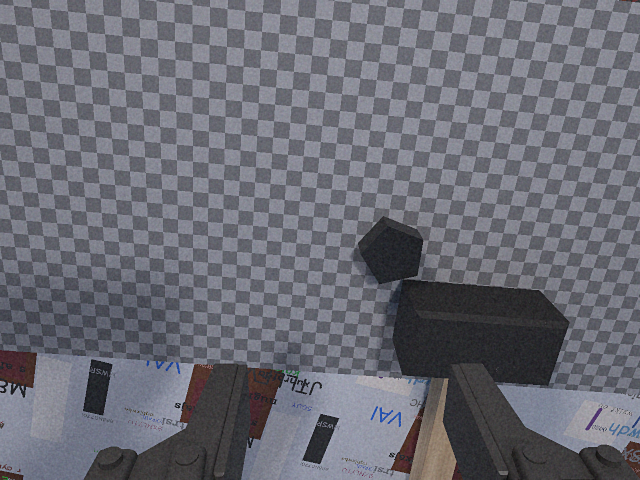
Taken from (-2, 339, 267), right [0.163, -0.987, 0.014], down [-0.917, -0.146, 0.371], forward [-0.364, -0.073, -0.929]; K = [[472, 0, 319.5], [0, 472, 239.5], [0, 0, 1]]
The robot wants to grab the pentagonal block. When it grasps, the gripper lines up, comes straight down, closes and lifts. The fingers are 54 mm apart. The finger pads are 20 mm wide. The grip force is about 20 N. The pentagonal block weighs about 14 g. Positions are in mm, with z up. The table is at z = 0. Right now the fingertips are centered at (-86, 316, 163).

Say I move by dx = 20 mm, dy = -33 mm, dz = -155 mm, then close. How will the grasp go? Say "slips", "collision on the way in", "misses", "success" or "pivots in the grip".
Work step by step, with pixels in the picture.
Open fingertips: (345, 189) and (439, 189)
Their height above the table: 8 mm
Way in: clear.
Between the pads: nothing. They close 9 mm to the side of it.
Answer: misses
